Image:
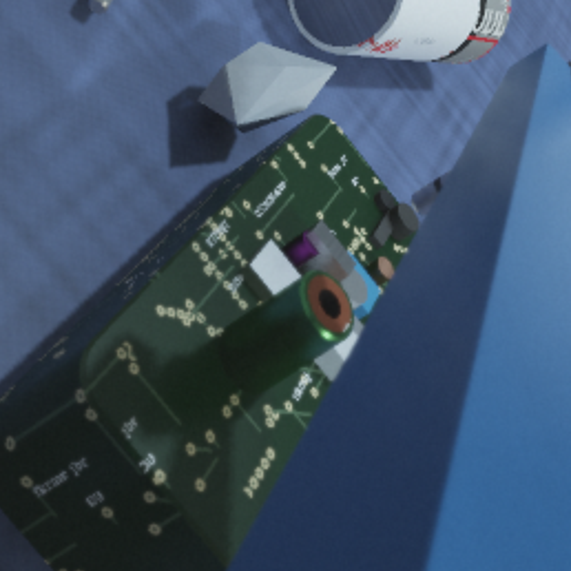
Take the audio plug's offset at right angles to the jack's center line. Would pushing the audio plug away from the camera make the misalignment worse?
Yes

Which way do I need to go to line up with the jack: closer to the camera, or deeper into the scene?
Closer to the camera.

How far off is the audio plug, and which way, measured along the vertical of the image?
4.4 mm toward the top

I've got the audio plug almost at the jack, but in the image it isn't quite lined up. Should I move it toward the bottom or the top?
bottom

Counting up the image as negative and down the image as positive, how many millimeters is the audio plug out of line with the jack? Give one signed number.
-4.4 mm
